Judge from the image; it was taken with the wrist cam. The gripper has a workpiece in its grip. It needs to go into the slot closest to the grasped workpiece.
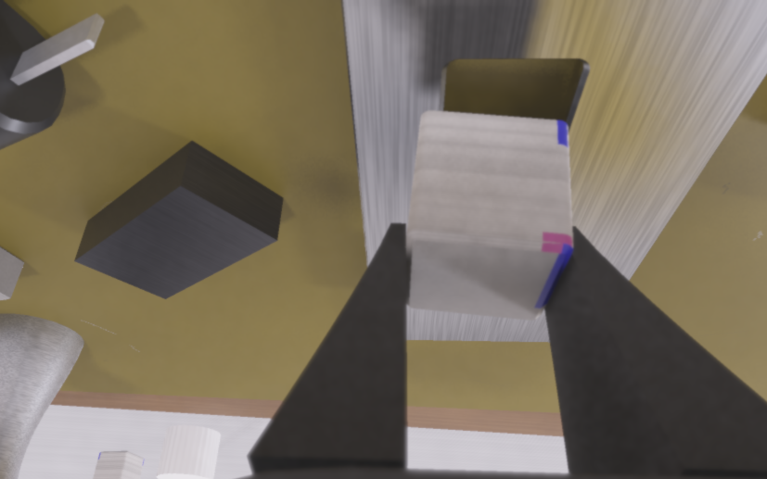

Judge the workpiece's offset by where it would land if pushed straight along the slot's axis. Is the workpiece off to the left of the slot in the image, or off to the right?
It's off to the left.
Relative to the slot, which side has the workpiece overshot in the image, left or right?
Left
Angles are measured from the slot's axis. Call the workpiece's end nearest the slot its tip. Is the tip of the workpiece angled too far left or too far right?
Too far right
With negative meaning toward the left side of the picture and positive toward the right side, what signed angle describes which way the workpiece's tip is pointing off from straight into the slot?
+5°
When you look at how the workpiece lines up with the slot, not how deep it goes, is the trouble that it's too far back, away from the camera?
No
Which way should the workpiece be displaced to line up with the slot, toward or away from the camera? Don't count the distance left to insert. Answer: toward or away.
away
